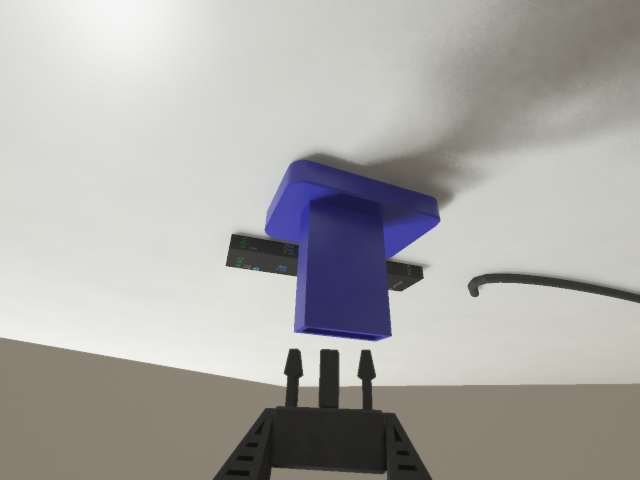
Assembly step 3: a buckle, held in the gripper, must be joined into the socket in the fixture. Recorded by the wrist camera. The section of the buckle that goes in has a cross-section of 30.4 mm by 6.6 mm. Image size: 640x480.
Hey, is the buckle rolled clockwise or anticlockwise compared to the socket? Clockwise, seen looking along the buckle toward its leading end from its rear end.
anticlockwise
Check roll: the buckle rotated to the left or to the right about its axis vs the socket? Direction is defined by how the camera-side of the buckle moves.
left
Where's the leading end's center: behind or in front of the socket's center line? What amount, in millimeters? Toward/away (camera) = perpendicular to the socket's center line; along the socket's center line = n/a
10 mm in front
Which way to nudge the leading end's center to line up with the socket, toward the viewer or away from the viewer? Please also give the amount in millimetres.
10 mm away
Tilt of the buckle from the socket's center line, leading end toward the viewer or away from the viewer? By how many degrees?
0 deg
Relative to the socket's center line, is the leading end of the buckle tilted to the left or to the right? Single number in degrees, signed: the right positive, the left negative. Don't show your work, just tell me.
1
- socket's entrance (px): [343, 334]
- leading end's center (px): [330, 350]
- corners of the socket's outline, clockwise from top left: [300, 332], [307, 327], [384, 336], [374, 340]
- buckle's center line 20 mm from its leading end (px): [328, 416]
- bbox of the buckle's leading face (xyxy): [289, 348, 370, 353]
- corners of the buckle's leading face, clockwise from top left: [289, 348], [370, 349], [370, 353], [292, 351]
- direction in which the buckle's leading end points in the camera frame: [0.04, -0.88, 0.48]
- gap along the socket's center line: 8 mm
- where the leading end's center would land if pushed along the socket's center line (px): [330, 327]
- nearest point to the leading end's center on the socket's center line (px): [343, 355]
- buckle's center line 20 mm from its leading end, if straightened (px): [329, 416]
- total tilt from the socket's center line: 1 deg
